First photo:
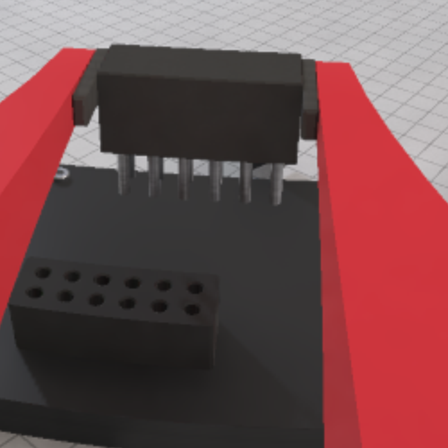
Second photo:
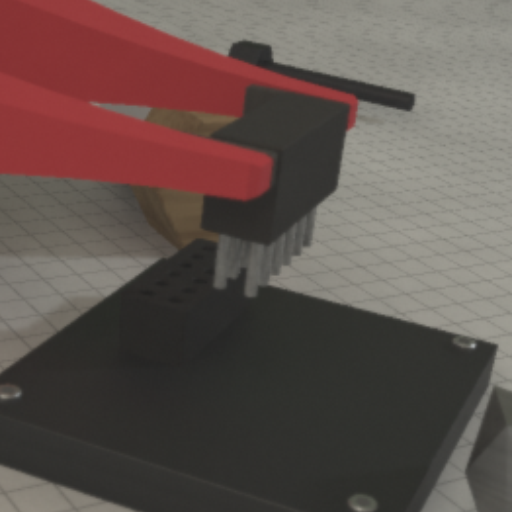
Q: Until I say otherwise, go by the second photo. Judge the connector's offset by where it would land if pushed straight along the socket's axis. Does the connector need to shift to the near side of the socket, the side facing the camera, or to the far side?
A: far

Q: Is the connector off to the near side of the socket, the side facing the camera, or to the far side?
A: near

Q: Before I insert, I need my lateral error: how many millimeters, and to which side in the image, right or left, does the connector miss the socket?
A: 11.9 mm, right

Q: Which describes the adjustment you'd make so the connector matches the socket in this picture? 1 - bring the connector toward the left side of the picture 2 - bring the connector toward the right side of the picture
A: 1

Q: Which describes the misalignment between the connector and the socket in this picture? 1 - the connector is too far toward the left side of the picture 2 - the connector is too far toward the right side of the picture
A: 2
